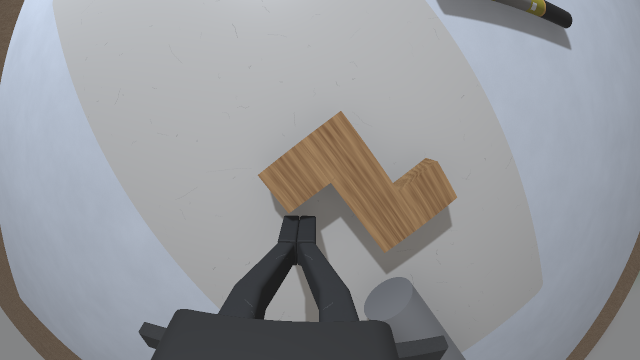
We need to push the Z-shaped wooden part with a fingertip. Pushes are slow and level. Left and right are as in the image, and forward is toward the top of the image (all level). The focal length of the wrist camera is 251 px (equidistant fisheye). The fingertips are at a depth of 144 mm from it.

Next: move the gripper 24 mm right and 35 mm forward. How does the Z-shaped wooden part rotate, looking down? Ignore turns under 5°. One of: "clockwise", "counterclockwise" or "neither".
clockwise

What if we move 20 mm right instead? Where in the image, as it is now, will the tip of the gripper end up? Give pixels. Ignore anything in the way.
(334, 227)

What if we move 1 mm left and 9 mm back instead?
(298, 240)
